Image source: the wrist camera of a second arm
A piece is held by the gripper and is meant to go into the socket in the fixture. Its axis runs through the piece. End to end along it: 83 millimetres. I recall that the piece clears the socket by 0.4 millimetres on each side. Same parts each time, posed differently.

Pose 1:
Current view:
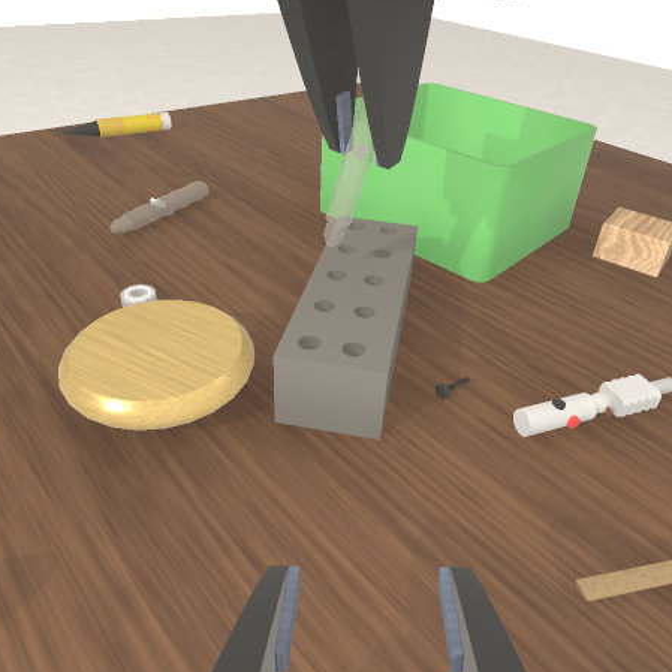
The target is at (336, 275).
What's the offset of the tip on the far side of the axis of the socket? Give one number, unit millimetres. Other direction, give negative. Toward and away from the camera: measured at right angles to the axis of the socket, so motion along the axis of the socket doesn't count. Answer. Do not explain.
0
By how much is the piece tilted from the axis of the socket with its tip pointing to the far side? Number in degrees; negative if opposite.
+6
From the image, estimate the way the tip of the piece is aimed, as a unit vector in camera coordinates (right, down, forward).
[-0.28, 0.72, 0.63]

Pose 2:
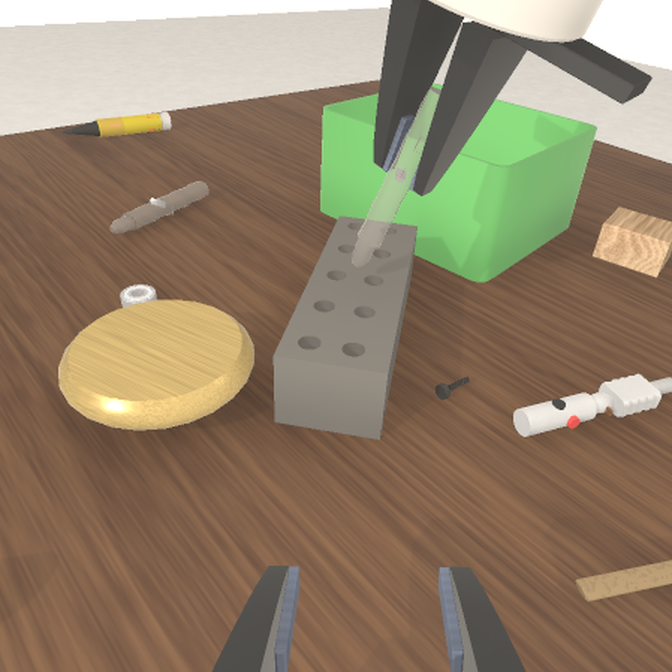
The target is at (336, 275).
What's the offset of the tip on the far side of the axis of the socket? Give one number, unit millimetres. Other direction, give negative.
-6
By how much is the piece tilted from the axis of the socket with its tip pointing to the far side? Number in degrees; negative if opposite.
0
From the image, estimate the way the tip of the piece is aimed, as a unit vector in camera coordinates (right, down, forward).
[-0.40, 0.75, 0.53]

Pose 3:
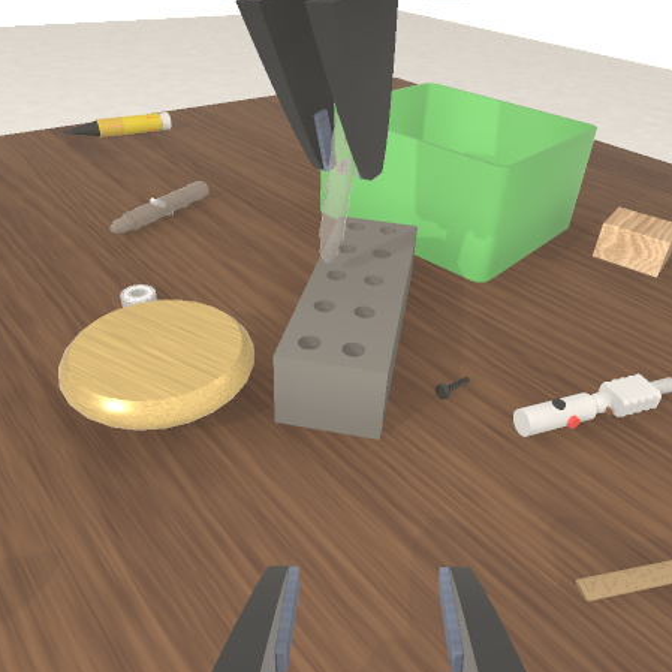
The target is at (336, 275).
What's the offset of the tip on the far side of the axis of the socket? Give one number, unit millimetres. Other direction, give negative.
0
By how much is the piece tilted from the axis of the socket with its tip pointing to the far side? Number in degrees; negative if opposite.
+5
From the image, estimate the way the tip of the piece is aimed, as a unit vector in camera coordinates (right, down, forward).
[-0.16, 0.77, 0.62]

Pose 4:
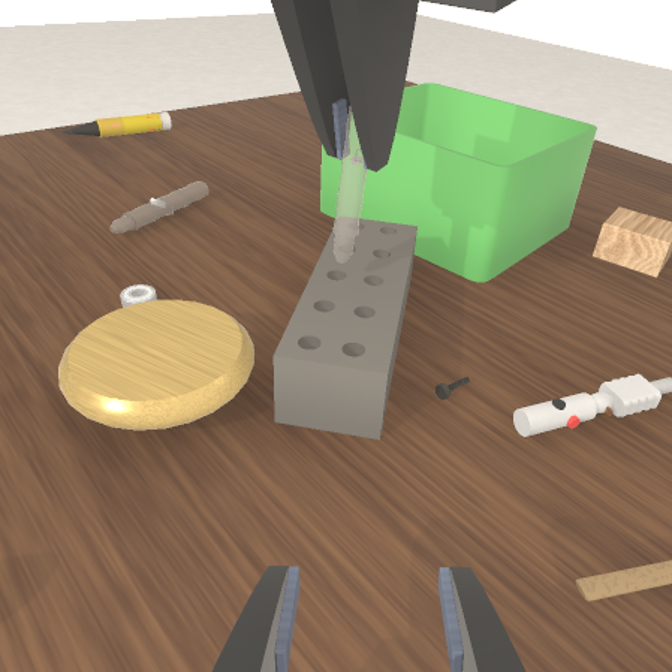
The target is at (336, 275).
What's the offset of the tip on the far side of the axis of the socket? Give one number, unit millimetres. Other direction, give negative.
-8
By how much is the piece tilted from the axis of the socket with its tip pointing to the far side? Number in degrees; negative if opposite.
-10
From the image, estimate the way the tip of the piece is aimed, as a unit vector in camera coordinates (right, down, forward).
[-0.14, 0.90, 0.41]
